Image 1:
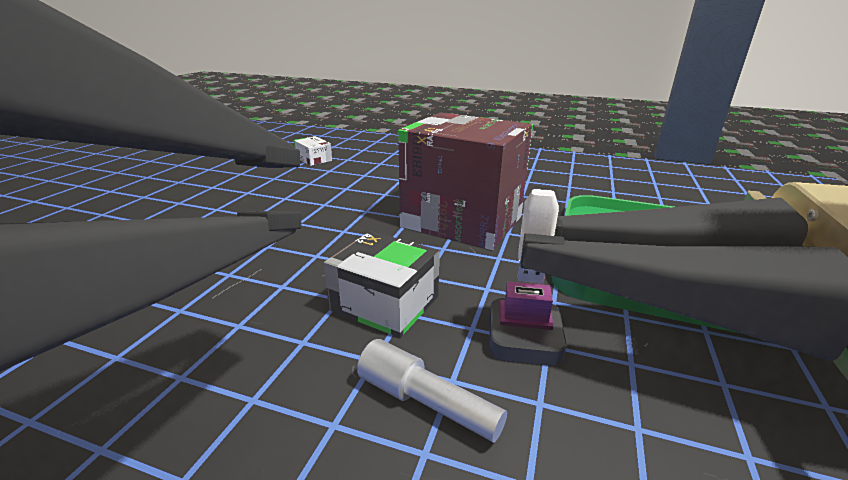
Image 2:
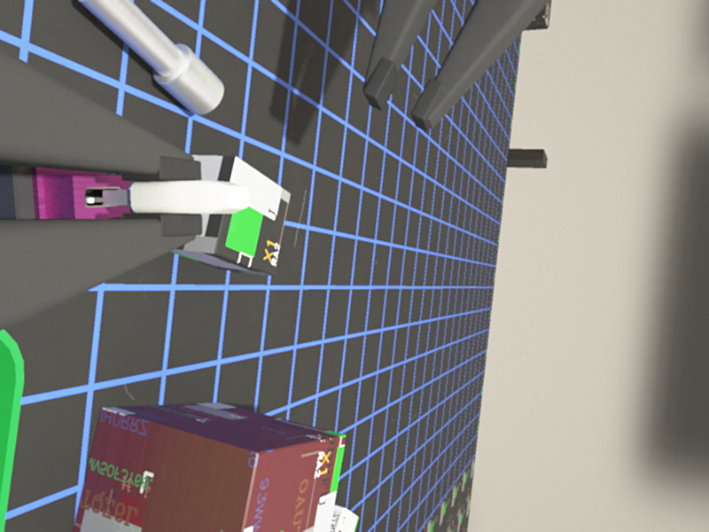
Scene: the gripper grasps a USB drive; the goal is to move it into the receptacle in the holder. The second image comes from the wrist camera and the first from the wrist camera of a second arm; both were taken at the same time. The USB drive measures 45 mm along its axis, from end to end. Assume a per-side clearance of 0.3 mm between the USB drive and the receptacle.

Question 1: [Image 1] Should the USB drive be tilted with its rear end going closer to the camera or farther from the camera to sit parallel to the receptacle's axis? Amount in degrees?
3.2 deg farther
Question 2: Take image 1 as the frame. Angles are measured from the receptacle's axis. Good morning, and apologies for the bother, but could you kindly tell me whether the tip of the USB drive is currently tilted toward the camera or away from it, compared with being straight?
Away
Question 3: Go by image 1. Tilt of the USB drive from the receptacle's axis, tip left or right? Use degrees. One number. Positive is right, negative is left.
0.0
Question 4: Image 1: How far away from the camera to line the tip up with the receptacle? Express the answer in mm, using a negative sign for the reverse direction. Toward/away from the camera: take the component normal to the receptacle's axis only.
-0.1
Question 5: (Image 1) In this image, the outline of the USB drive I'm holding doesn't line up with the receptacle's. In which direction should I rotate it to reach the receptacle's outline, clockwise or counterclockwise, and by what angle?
Counterclockwise, 3.8°.
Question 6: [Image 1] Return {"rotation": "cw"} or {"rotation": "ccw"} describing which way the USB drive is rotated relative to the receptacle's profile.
{"rotation": "cw"}
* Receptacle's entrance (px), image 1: [529, 290]
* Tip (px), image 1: [530, 279]
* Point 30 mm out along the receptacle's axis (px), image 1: [537, 235]
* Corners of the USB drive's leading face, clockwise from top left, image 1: [517, 275], [543, 278], [543, 284], [517, 281]
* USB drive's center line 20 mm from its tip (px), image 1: [535, 243]
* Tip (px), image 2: [118, 198]
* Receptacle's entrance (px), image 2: [103, 197]
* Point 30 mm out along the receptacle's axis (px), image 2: [177, 202]
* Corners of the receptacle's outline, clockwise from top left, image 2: [85, 189], [119, 188], [120, 204], [86, 206]
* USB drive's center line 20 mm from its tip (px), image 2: [168, 197]
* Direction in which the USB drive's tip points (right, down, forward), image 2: [-0.91, -0.05, 0.41]
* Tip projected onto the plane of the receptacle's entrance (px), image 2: [104, 197]
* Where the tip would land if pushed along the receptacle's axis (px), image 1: [528, 290]
